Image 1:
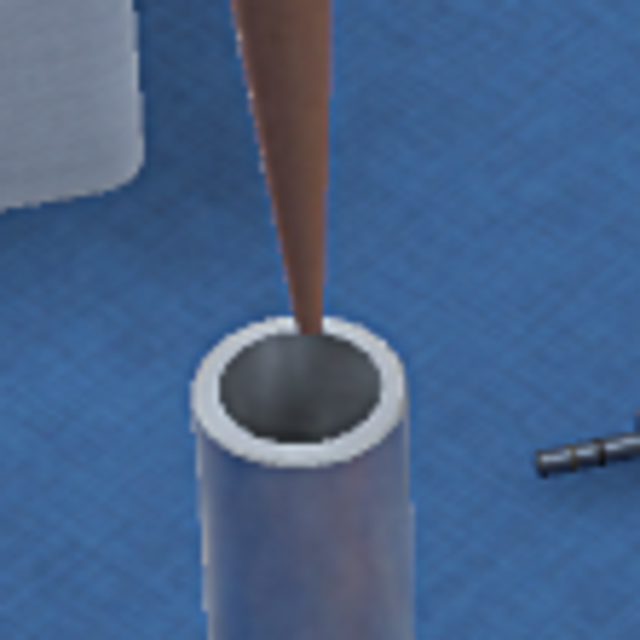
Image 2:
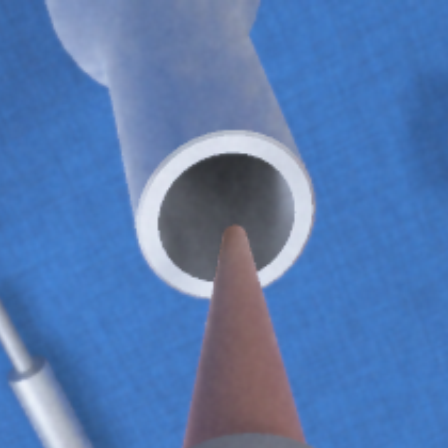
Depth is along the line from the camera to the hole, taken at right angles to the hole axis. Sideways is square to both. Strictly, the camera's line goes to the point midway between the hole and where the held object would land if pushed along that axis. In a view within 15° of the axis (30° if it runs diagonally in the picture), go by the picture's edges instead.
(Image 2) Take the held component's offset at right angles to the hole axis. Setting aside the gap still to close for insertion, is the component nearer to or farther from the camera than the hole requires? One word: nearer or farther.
nearer
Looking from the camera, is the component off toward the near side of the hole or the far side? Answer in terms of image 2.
Near side
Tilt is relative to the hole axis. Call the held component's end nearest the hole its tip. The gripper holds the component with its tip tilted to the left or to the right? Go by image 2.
The tip is tilted to the right.
